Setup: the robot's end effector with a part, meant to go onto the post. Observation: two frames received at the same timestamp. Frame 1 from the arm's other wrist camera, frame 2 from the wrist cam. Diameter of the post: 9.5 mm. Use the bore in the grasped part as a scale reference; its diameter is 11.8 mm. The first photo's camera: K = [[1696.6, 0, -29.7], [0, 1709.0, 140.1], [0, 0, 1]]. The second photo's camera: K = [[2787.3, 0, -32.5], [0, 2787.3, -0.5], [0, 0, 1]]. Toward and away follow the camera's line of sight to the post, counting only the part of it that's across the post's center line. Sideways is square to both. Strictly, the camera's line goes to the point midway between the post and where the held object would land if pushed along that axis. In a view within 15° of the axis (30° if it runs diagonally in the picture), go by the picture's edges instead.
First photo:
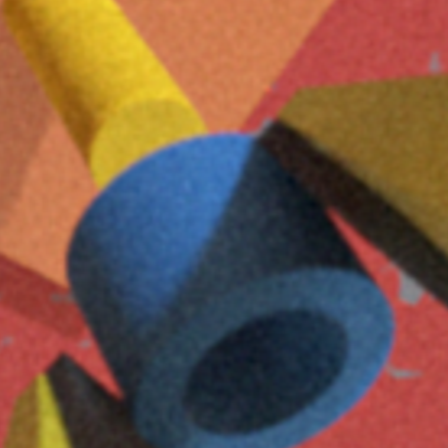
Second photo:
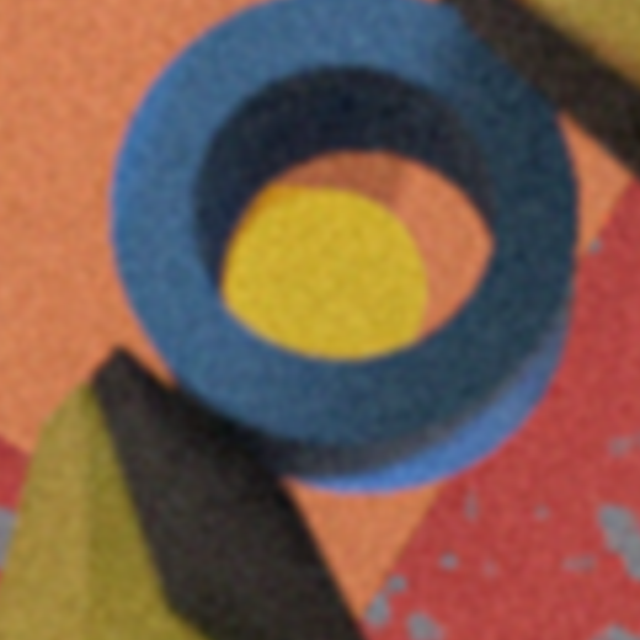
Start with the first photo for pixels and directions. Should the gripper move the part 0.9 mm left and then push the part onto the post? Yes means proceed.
No. That move goes the wrong way. Tilt the part's tail end 16.5 deg closer to the camera, pivoting on its leading end. Move the part 0.9 mm right. Then push it straight on.
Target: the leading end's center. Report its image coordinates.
[184, 232]
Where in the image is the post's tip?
[150, 154]
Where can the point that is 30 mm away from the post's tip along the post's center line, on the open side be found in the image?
[286, 363]
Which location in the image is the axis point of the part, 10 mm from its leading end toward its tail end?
[242, 332]
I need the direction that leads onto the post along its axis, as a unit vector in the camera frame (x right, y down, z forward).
[-0.18, -0.42, 0.89]
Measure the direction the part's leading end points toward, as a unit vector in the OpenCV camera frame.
[-0.29, -0.63, 0.72]
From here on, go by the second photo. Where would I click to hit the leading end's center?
[359, 284]
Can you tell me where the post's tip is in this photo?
[326, 289]
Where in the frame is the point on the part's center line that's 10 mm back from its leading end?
[346, 230]
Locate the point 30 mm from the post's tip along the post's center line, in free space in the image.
[383, 324]
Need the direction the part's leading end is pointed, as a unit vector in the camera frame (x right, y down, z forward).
[0.18, 0.31, 0.93]
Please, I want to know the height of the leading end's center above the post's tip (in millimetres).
11.3
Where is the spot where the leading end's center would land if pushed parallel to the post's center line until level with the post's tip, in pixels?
[340, 274]
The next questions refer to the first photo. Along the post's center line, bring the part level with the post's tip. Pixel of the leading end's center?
[141, 163]
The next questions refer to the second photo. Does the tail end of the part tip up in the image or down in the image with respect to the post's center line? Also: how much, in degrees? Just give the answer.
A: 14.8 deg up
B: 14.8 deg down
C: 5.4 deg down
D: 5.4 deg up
A
